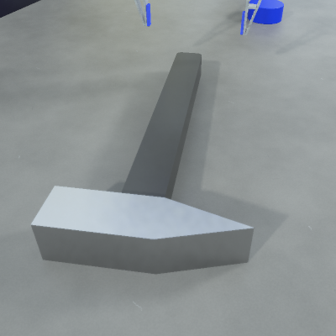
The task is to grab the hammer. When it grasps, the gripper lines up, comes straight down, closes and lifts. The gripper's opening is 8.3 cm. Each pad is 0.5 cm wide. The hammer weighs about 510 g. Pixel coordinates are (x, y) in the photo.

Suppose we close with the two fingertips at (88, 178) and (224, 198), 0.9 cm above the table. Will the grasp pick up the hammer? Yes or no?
Yes
